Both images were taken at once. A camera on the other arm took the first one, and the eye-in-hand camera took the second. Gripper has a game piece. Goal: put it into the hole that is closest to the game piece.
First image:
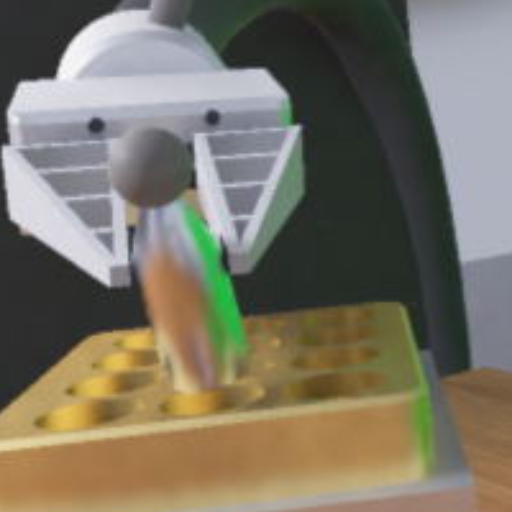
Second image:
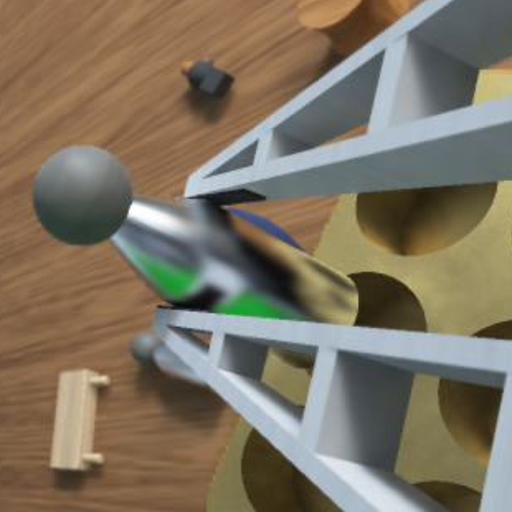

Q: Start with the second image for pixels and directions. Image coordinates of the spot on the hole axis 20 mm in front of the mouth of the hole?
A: (294, 306)
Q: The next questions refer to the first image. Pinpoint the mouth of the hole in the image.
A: (211, 399)
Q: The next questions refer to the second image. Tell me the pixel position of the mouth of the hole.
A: (356, 333)
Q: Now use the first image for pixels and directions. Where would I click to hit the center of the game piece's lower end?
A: (209, 369)
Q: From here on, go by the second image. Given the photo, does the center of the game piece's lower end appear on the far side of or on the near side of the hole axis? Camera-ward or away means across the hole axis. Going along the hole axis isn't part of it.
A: far side
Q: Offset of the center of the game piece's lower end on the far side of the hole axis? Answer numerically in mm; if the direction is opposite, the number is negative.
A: 3
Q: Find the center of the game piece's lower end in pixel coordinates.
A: (317, 321)
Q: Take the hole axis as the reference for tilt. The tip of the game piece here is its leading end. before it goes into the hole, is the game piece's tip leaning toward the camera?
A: yes
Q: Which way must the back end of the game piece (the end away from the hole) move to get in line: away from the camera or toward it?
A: Toward it
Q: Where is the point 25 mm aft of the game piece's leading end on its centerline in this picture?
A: (209, 264)
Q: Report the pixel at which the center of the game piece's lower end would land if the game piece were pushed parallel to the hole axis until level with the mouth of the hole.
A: (341, 331)
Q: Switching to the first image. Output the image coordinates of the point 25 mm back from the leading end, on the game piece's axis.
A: (182, 278)
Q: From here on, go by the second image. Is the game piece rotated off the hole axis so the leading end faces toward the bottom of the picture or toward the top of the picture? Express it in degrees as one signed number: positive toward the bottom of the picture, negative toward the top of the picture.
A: 4
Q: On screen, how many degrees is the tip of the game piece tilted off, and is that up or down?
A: 4°, down
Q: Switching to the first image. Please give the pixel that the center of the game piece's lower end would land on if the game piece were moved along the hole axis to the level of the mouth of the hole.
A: (213, 402)
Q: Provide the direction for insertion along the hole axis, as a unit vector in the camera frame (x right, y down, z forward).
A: [0.10, 0.99, 0.09]
